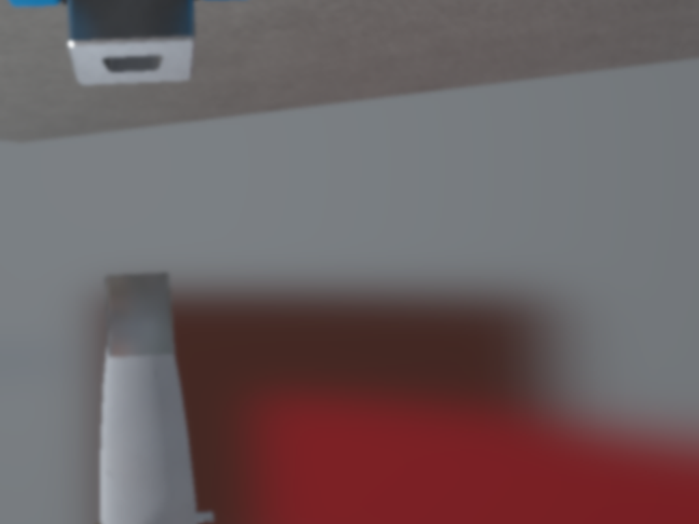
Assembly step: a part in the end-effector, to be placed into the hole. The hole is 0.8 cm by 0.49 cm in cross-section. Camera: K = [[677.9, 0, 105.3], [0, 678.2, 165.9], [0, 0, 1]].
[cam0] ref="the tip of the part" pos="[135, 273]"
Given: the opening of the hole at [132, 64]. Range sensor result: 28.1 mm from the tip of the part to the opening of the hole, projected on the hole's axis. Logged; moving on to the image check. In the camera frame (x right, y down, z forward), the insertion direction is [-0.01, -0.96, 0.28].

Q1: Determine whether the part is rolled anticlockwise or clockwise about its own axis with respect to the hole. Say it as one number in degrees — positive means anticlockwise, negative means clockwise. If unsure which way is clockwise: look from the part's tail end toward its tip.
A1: -6.2
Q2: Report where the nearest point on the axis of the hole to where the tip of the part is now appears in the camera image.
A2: [138, 278]
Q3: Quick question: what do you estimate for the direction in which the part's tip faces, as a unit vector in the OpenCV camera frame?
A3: [-0.05, -0.99, 0.15]
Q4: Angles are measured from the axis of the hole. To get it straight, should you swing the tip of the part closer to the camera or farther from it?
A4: farther
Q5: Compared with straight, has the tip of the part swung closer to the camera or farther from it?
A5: closer
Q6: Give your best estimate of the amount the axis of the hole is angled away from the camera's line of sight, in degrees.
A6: 65.0
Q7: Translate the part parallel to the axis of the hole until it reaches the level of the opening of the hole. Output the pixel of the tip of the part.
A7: [130, 50]
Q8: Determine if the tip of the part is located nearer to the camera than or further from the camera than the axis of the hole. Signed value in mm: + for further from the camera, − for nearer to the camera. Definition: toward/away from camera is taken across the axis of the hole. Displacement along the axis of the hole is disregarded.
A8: -3.9
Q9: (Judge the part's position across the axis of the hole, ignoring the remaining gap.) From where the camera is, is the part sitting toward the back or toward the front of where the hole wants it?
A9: front
